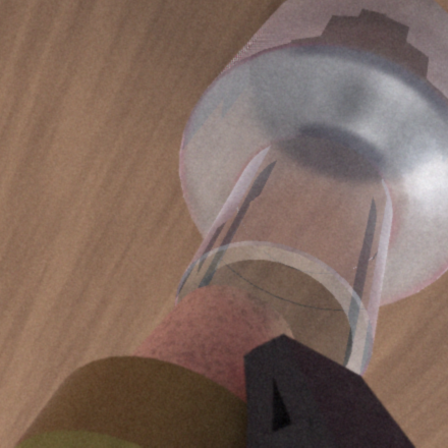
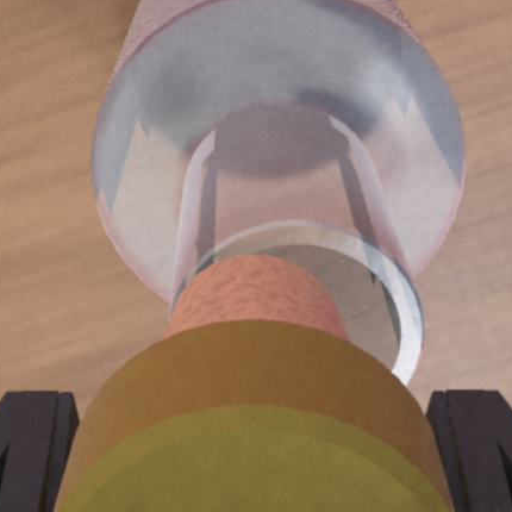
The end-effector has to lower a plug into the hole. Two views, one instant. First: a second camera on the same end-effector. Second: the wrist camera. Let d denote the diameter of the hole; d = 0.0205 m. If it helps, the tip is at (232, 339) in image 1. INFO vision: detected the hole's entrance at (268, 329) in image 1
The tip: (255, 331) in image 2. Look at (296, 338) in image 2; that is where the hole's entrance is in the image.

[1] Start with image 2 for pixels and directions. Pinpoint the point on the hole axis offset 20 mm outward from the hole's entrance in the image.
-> (312, 486)
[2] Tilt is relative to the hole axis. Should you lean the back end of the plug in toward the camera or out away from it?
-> away
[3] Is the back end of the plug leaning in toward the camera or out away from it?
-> toward
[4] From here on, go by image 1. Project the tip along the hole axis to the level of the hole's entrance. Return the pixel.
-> (235, 331)
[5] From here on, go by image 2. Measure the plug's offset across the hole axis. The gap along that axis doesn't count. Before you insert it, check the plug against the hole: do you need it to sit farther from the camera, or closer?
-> Farther
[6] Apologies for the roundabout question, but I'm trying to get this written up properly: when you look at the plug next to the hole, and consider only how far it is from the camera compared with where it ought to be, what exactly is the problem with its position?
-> It's too close to the camera
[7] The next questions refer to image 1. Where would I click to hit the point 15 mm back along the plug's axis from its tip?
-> (190, 425)
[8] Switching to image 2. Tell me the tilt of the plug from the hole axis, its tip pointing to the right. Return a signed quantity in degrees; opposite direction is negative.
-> 1
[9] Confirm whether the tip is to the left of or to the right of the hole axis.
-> Left
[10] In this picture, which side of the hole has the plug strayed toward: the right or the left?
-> It has strayed toward the left.
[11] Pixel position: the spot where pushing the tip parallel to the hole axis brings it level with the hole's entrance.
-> (255, 322)
